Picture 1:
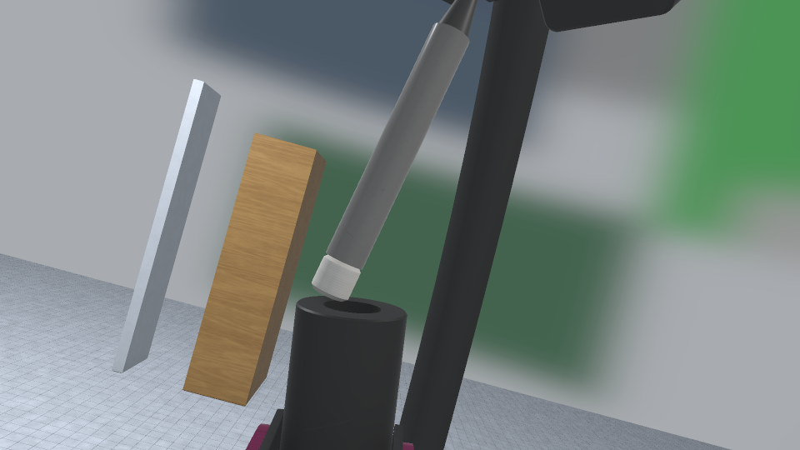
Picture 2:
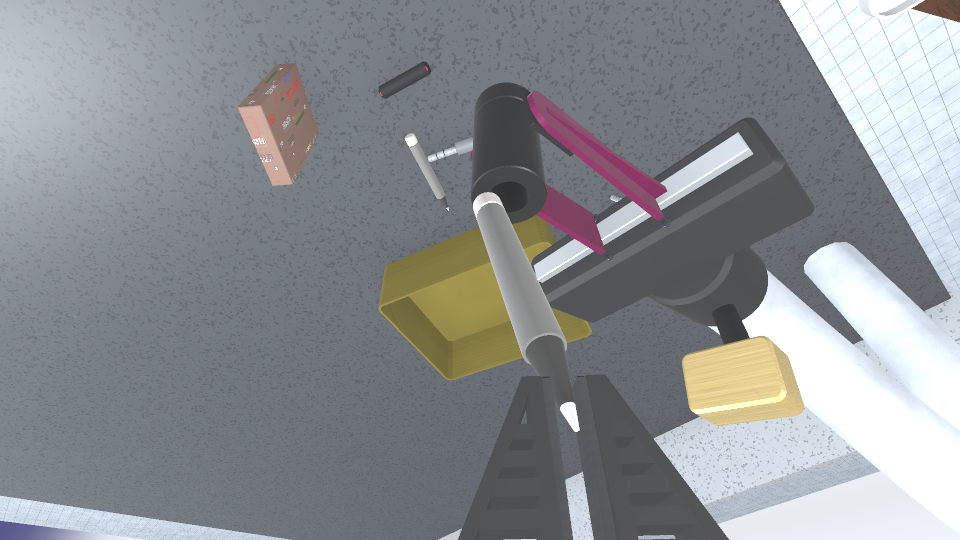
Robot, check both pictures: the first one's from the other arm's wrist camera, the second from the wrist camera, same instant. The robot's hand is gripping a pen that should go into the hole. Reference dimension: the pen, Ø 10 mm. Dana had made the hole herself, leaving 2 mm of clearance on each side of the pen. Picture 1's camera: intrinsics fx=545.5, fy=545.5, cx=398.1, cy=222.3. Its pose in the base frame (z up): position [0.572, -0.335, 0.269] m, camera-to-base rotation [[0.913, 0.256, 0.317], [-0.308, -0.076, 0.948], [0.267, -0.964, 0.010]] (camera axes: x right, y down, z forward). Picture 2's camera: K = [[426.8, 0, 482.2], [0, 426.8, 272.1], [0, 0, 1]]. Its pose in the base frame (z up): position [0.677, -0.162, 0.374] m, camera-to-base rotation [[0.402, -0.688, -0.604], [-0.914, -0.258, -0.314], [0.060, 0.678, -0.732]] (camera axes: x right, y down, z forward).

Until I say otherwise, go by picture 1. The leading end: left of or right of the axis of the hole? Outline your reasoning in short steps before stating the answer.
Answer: Leading end at [328, 294], hole at [352, 306]
Gap along the axis ≈ 1.4 mm
Pushed straight in, it lands at [327, 300]
Its miss has a component of 25.4 px left
Scale that way ≈ 4.15 px/mm
Offset = 25.4 / 4.15 = 6.1 mm
Final answer: Left
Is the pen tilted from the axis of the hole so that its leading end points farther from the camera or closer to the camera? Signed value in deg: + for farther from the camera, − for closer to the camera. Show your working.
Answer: If it were straight, the pen would be seen about 80° from end-on
It's seen about 81° from end-on
Its rear end leans 81 - 80 = 1° farther from the camera, so its leading end points closer to the camera
Final answer: -1
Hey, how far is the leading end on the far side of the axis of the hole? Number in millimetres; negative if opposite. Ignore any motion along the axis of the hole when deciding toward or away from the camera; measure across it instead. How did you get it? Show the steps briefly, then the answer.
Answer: Picture 1: leading end at [328, 294], hole at [352, 306]
Picture 2: leading end at [486, 204], hole at [508, 197]
Let g be the gap along the axis, d the offset away from picture 1's camera, and s the offset to the right in picture 1
s ≈ -6.1 mm
In picture 1 it looks 2.3 mm out along the axis: 0.98 g + 0.19 d = 2.3
In picture 2 it looks -7.8 mm across the axis (right is positive): -0.75 d + 0.67 s = -7.8
Solving: g = 1.4 mm, d = 5.0 mm
Final answer: 5.0
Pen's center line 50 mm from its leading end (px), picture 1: [414, 111]
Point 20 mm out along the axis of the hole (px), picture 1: [362, 223]
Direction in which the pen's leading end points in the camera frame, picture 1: [-0.43, 0.90, -0.02]
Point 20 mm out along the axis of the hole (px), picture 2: [510, 239]
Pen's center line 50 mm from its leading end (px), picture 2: [521, 290]
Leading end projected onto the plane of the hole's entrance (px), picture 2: [486, 201]
